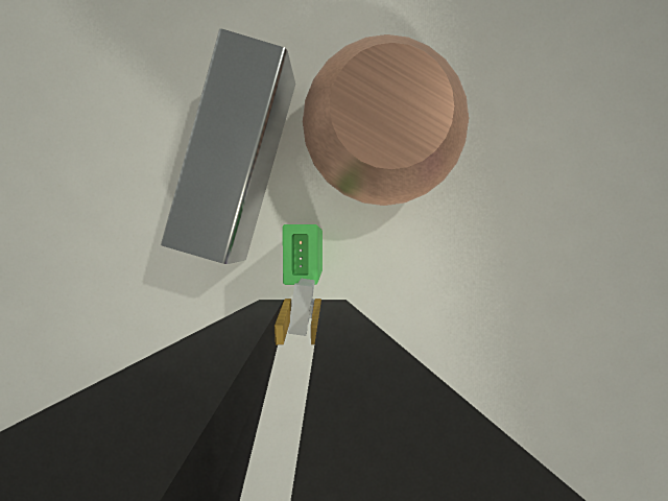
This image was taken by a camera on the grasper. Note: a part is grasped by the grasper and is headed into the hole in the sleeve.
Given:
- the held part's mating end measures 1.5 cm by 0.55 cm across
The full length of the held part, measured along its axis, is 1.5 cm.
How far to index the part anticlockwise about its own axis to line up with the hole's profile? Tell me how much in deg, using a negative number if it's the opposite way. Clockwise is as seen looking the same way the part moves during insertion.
8
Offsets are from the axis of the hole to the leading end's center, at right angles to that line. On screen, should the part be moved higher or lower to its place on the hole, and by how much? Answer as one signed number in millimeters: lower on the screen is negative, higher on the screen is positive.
+16 mm
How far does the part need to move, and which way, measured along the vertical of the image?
16 mm toward the top
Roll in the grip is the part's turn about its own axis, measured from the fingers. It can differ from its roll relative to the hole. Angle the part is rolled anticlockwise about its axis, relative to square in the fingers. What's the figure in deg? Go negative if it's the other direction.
-8
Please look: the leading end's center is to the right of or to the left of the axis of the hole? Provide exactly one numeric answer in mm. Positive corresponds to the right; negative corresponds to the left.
2
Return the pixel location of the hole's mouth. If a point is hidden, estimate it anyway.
(300, 254)
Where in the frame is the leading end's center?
(305, 298)
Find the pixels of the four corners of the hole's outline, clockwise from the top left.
(291, 233), (308, 233), (308, 275), (292, 275)
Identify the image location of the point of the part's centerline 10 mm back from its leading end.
(302, 305)
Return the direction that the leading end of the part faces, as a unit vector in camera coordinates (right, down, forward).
[0.01, -0.09, 1.00]
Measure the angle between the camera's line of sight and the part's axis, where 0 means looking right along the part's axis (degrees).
16 degrees
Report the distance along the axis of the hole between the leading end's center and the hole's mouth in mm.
Can't tell exactly from nearly end-on: about 0 to 10 mm. A look from the side would settle it.
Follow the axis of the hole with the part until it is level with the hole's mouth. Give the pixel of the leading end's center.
(305, 298)
